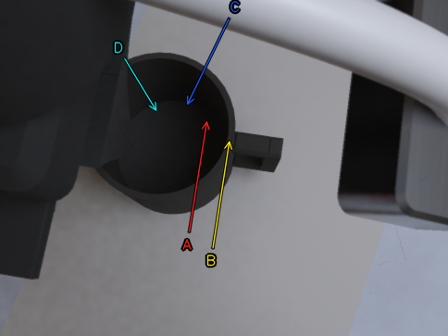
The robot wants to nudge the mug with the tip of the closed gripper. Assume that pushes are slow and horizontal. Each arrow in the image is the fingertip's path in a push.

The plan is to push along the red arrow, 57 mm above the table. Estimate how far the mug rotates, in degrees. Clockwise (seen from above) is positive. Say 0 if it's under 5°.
-39
